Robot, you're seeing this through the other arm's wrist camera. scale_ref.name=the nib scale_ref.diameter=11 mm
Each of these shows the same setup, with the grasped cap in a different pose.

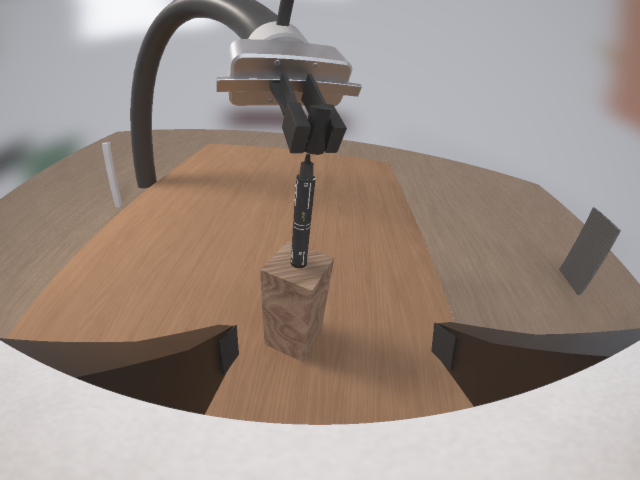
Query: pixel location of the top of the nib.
(308, 154)
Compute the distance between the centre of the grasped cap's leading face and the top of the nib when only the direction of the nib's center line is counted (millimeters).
5.0

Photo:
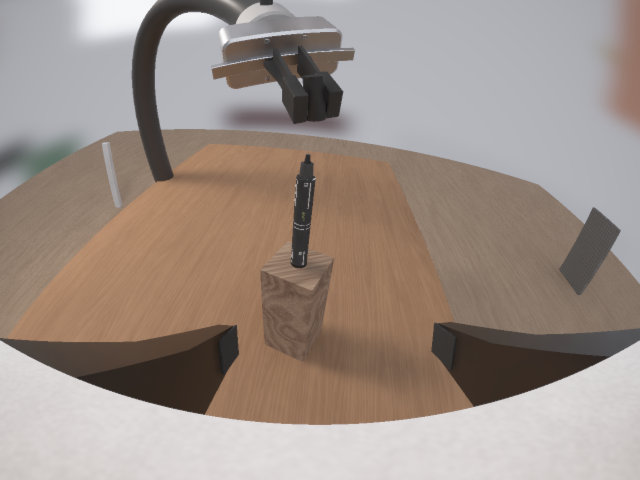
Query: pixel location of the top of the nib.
(308, 154)
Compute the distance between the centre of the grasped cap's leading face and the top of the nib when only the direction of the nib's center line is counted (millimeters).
26.7

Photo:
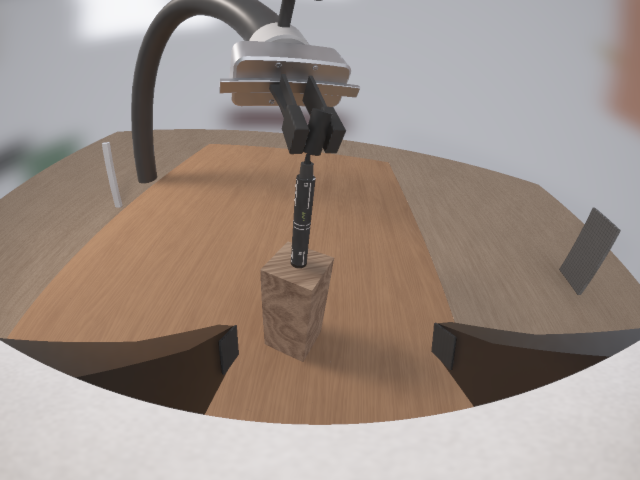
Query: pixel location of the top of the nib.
(308, 154)
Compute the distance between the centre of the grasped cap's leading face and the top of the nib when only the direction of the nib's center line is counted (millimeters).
1.4

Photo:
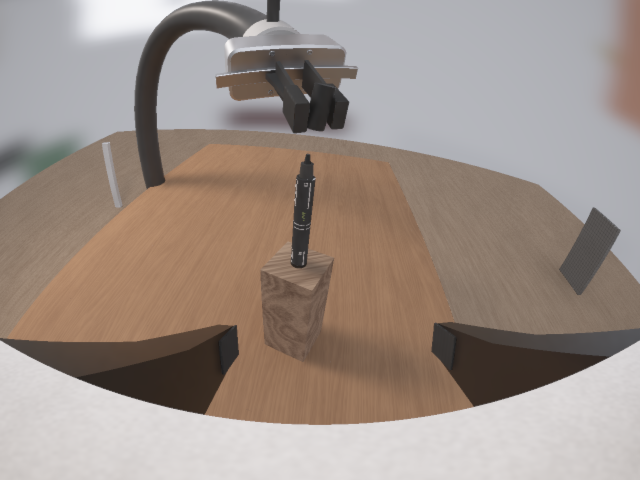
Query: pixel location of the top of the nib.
(308, 154)
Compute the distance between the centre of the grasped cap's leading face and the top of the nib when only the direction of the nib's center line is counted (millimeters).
20.7

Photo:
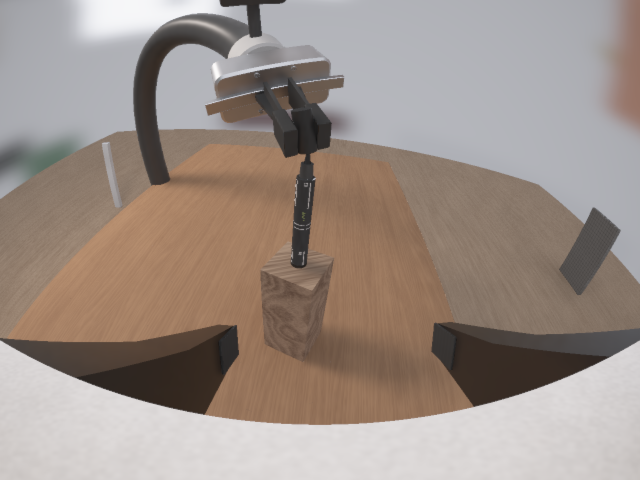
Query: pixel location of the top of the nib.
(308, 154)
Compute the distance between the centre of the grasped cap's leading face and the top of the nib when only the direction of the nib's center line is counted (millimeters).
1.8

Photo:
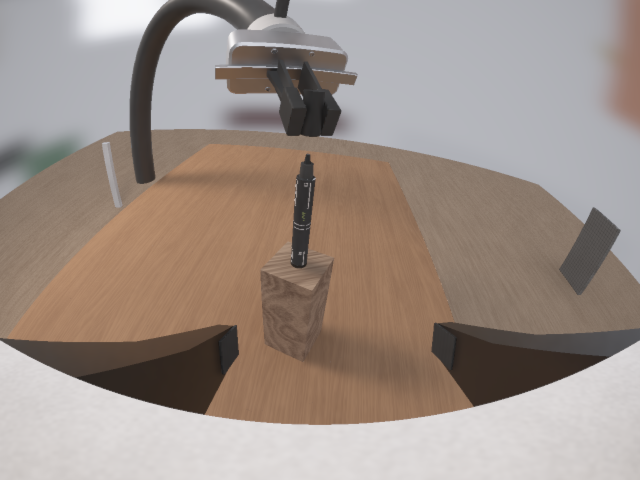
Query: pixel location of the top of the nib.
(308, 154)
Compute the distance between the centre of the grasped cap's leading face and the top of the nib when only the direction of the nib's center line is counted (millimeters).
15.5

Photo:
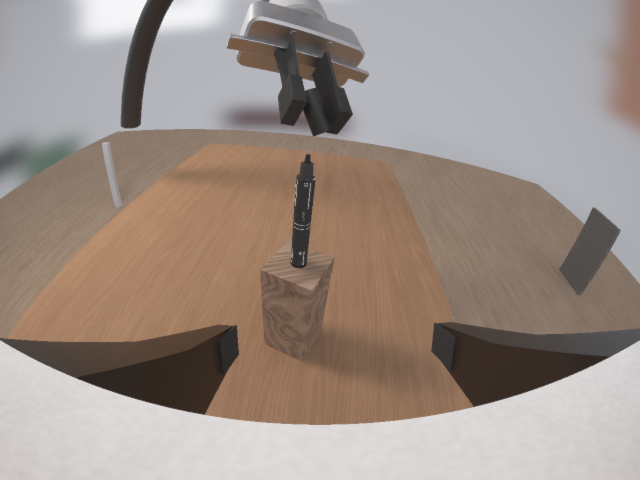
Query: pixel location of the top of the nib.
(308, 154)
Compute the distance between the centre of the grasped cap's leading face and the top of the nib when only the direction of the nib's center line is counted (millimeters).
18.0

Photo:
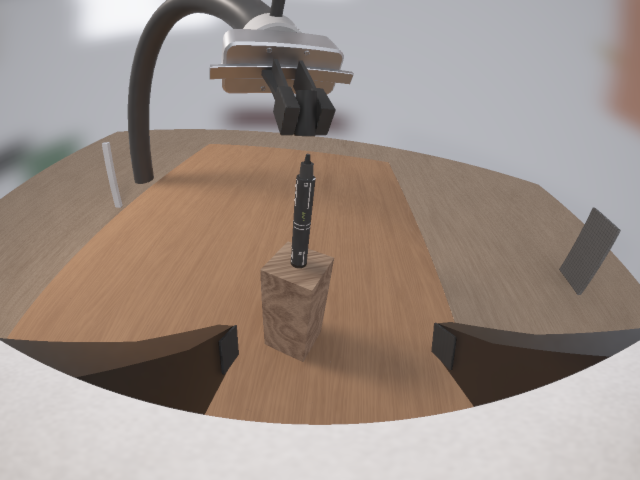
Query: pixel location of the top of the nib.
(308, 154)
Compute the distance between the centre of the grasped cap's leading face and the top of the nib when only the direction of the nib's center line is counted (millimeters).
15.0
